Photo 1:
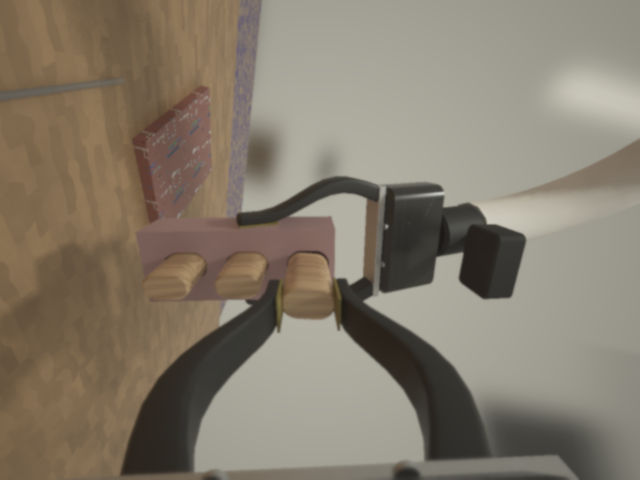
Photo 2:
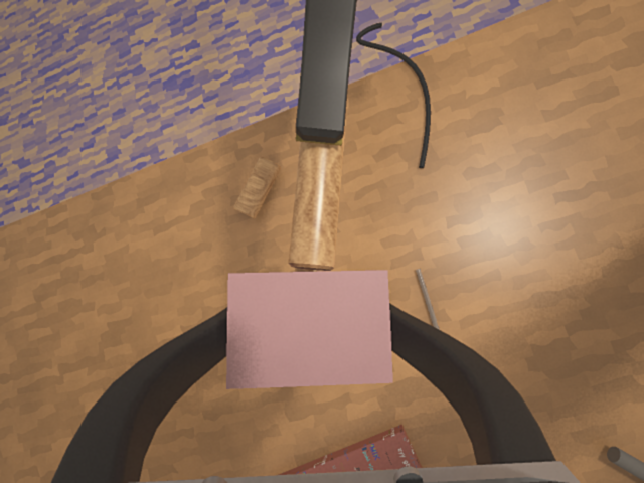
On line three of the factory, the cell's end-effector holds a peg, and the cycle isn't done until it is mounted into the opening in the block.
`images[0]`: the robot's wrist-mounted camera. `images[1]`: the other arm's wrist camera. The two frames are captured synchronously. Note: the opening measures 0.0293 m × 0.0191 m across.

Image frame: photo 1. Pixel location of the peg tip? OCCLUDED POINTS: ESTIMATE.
[307, 264]
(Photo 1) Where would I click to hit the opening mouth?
[307, 263]
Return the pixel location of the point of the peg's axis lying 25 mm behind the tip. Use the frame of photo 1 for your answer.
[308, 276]
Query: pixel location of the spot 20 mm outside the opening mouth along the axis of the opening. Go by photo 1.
[308, 275]
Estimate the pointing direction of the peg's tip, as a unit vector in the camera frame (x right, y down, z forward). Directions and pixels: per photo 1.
[-0.04, -0.22, 0.97]
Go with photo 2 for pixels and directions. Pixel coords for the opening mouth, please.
[312, 272]
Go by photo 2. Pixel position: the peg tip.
[311, 268]
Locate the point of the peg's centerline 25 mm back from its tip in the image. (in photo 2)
[317, 208]
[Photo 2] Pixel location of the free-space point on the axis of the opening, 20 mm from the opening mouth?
[311, 223]
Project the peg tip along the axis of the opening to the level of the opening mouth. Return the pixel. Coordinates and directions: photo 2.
[311, 272]
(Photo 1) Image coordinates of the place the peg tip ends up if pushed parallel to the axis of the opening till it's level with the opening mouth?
[307, 263]
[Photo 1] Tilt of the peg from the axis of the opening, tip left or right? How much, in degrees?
0 deg
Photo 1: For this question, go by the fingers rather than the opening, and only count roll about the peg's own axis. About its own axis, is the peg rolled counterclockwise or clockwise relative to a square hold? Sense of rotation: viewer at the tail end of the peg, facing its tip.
Clockwise
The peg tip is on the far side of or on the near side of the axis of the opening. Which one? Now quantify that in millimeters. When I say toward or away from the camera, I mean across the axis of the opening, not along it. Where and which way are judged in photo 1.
0 mm
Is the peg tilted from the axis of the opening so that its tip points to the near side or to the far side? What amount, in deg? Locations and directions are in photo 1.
6 deg to the far side
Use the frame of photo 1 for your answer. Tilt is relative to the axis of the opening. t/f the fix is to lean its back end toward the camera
false
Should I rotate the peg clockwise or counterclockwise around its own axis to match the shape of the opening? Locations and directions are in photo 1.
Counterclockwise
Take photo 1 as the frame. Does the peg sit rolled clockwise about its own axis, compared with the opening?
Yes
